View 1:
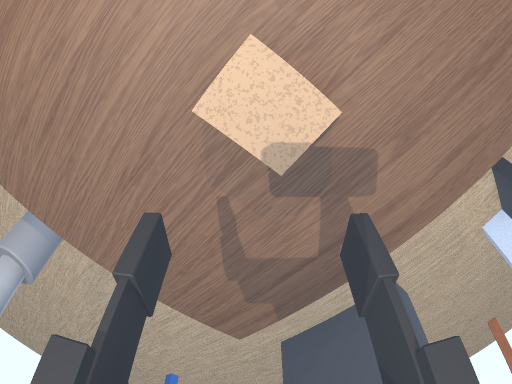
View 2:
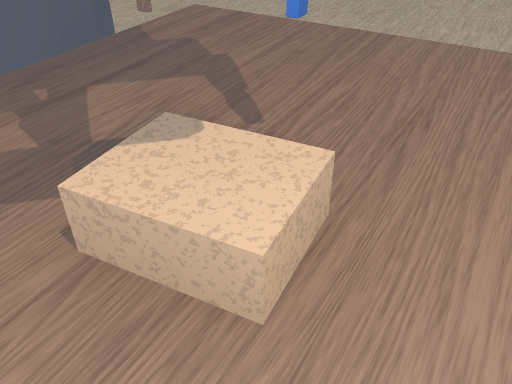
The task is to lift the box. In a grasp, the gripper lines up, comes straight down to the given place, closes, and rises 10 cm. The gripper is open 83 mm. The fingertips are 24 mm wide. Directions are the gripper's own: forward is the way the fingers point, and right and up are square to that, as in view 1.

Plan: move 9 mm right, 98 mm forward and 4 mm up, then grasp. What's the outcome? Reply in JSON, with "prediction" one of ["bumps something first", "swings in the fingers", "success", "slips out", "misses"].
{"prediction": "slips out"}

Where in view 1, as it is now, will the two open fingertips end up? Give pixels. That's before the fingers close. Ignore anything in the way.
(213, 146) and (321, 147)

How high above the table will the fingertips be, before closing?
19 mm
